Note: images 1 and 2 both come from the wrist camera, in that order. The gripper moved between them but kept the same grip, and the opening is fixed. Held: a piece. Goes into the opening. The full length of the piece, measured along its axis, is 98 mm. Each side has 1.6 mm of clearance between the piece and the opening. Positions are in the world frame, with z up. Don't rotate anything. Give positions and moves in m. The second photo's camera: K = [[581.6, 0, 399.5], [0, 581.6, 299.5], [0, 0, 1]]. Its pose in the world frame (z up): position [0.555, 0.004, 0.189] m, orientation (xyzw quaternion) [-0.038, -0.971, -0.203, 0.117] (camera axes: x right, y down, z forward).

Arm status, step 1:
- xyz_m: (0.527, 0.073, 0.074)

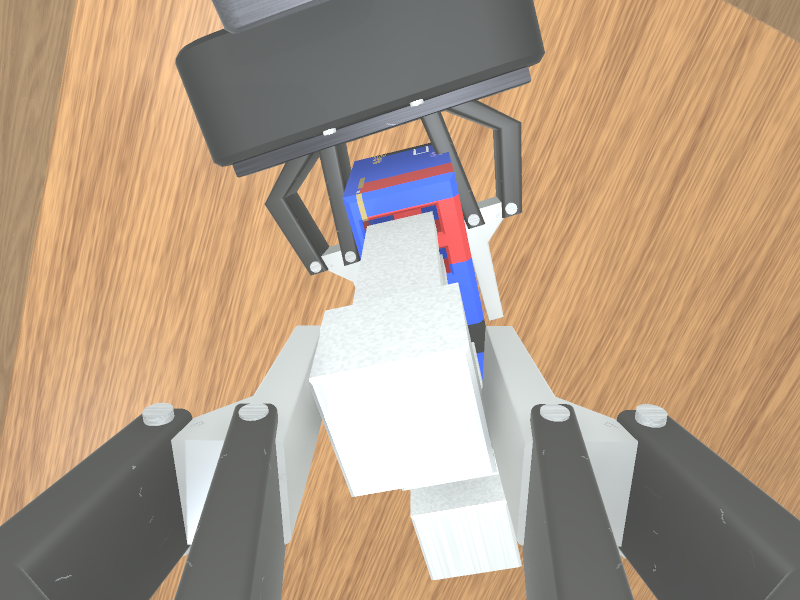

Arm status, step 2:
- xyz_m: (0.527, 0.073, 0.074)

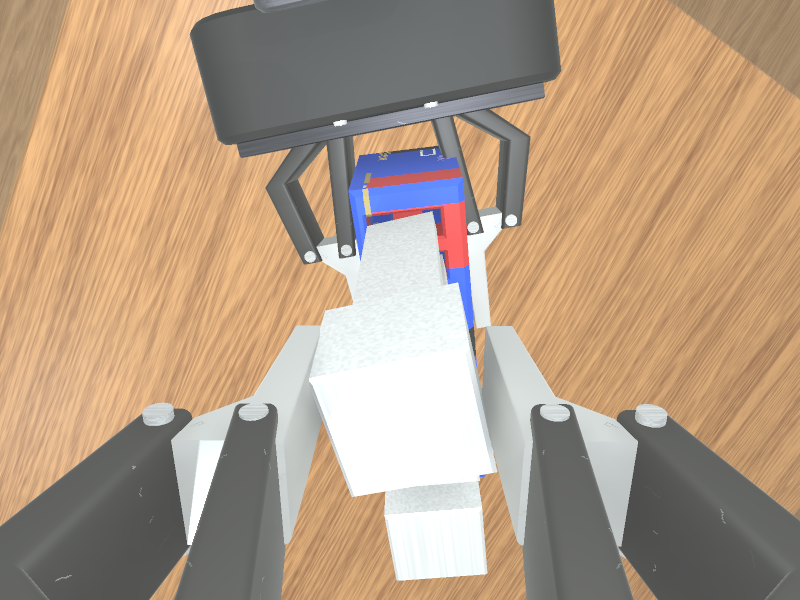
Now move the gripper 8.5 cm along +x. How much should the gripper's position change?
(0.085, 0.000, 0.000)
